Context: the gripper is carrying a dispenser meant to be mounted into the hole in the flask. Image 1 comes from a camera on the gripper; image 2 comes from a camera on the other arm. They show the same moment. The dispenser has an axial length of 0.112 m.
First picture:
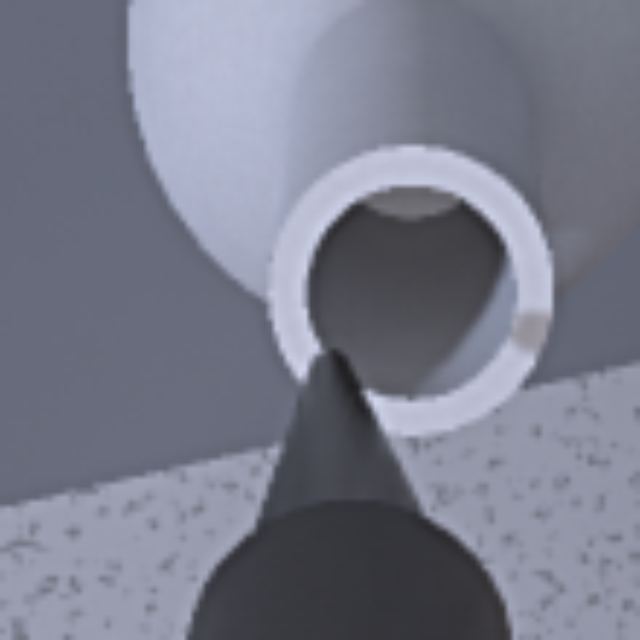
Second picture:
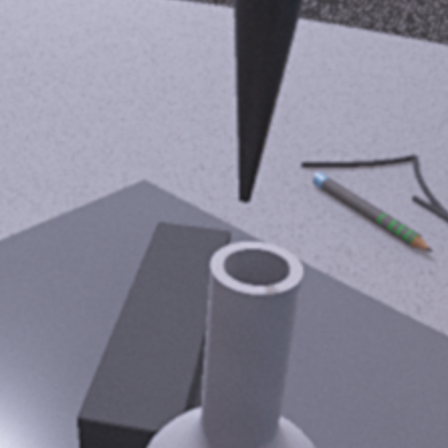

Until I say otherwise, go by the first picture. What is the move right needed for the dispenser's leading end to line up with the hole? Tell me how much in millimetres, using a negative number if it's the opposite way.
4.6
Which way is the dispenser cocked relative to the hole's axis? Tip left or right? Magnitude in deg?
Left, 2°
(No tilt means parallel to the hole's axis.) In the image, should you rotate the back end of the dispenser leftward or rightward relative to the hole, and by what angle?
Leftward, 2°
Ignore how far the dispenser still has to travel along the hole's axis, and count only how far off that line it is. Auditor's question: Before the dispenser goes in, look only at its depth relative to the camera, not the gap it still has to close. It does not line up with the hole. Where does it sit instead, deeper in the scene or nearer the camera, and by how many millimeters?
Deeper in the scene, 0.8 mm
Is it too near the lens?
No
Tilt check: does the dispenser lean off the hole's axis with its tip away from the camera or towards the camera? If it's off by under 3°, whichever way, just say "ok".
ok
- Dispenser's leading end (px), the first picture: [330, 369]
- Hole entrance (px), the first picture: [411, 294]
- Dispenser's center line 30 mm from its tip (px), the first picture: [343, 567]
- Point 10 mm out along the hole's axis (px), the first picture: [411, 347]
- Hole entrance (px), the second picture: [256, 266]
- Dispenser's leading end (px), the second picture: [244, 199]
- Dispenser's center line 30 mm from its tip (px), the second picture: [263, 44]
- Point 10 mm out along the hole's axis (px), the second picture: [261, 220]
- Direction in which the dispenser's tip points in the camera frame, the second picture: [-0.09, 0.87, 0.49]
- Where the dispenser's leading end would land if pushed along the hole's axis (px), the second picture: [239, 255]
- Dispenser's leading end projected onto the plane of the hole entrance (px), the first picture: [334, 305]
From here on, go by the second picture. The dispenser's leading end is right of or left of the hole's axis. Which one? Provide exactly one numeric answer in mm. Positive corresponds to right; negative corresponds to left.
-3.5
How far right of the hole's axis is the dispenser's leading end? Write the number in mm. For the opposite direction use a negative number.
-3.5
